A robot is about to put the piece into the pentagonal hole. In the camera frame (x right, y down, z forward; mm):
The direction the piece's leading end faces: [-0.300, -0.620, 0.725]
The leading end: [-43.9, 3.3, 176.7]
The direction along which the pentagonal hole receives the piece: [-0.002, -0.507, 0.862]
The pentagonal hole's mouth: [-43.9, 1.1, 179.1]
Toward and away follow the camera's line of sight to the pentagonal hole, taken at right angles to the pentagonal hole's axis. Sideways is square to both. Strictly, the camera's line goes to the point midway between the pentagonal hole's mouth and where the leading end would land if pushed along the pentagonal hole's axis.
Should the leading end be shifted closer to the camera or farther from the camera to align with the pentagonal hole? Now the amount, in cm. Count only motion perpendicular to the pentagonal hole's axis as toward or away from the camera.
Closer, 0.1 cm

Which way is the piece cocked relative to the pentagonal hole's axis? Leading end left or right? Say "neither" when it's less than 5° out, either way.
Left

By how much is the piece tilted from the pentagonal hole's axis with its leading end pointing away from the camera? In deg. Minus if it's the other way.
-1
